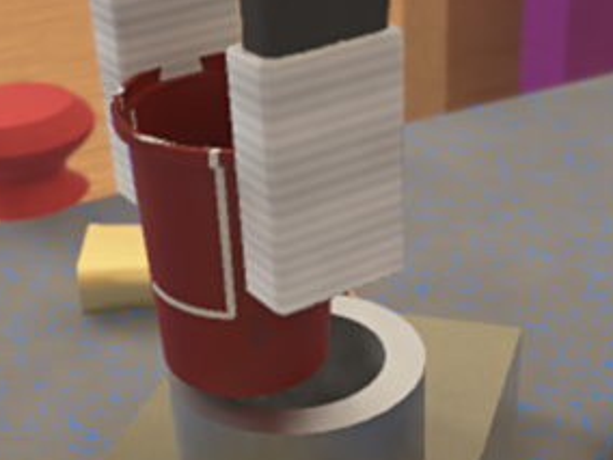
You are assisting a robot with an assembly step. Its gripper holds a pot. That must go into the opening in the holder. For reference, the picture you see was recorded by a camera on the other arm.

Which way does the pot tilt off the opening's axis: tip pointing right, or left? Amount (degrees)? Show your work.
Tip at (246, 346)
20 mm back along its center line: (240, 232)
If it were straight, that would be at (235, 229)
The difference has a component of 4.9 px right
At about 6.99 px/mm, that's 4.9 / 6.99 = 0.7 mm
Its rear end leans asin(0.7 / 20) = 2° that way, so its tip points left
Answer: left, 2 degrees
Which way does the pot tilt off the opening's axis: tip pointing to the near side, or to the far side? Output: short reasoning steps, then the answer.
Tip at (246, 346)
20 mm back along its center line: (240, 232)
If it were straight, that would be at (235, 229)
The difference has a component of 3.5 px to the near side
At about 3.14 px/mm, that's 3.5 / 3.14 = 1.1 mm
Its rear end leans asin(1.1 / 20) = 3° that way, so its tip points to the far side
Answer: far side
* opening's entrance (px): (295, 356)
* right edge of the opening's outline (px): (385, 349)
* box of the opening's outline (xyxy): [204, 310, 385, 409]
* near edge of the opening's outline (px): (300, 409)
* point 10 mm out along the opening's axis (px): (291, 300)
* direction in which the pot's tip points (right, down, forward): [0.03, 0.81, 0.59]
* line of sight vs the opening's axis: 57 degrees
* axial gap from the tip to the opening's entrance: 2.0 mm
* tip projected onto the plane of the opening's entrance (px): (247, 357)
